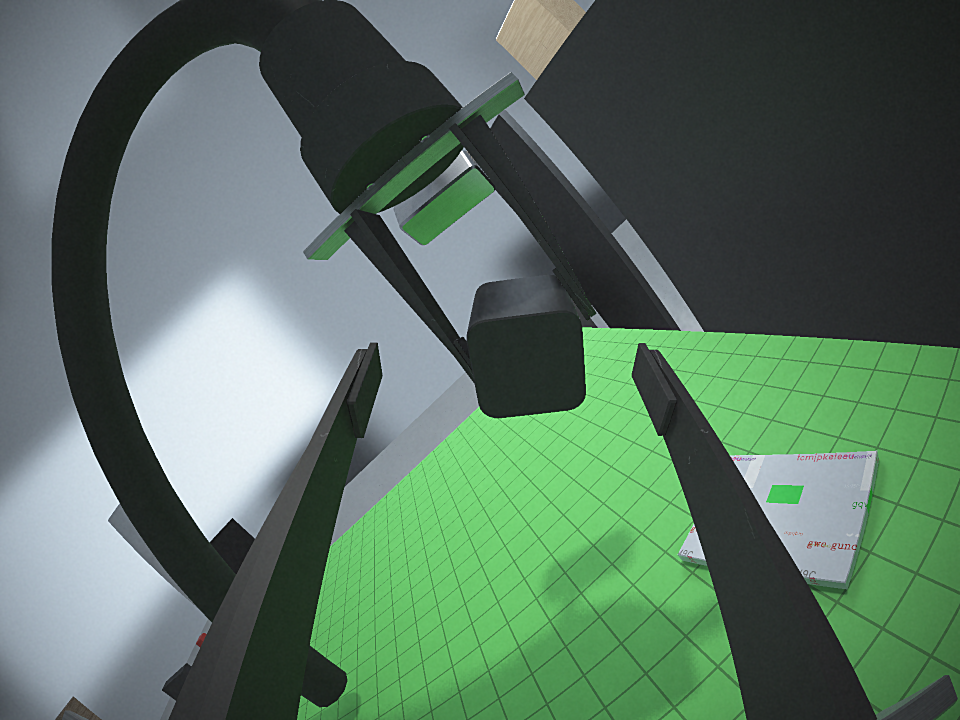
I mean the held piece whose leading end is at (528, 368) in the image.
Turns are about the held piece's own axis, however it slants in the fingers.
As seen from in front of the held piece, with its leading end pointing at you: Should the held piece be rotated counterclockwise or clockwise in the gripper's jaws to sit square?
Counterclockwise

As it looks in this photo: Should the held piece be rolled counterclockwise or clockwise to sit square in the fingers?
Counterclockwise

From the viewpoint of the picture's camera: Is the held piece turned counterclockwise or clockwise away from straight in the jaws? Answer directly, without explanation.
Clockwise

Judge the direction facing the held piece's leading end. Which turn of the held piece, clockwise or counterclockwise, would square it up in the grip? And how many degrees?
Counterclockwise, 30°
